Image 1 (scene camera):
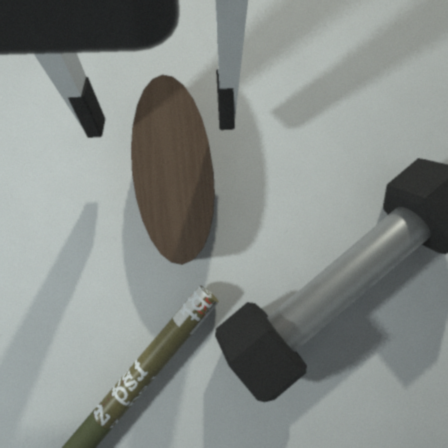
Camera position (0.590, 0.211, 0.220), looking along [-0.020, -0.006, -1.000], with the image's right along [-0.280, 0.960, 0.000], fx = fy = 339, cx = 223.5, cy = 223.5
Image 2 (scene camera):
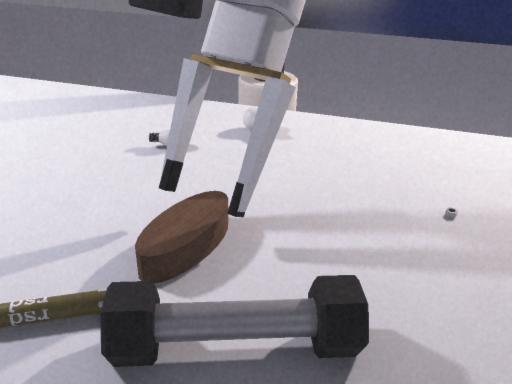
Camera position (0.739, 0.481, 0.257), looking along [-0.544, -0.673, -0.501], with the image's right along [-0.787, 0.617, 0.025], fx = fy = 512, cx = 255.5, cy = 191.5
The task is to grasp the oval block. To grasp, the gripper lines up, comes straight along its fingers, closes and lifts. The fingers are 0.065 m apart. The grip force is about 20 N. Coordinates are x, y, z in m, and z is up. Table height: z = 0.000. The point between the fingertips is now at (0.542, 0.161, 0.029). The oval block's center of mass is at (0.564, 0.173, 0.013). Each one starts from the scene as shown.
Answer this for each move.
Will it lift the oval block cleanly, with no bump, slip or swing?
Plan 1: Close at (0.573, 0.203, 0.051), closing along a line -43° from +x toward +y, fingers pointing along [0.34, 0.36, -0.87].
No
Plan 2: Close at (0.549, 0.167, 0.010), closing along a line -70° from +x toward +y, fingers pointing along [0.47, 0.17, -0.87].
Yes
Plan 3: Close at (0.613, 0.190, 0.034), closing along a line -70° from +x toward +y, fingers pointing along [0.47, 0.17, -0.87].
No
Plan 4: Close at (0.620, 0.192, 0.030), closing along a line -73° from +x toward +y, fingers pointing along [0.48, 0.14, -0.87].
No
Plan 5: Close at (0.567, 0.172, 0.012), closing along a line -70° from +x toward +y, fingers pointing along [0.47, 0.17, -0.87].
Yes
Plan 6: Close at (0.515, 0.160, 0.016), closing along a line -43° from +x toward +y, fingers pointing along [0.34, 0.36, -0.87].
No
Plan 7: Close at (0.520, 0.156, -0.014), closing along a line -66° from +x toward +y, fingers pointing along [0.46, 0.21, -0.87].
No
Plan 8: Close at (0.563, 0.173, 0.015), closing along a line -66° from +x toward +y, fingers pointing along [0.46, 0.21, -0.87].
Yes
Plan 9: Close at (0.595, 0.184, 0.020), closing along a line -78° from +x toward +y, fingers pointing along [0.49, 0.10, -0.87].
Yes
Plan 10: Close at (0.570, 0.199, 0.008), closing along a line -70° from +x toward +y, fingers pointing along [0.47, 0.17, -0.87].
No
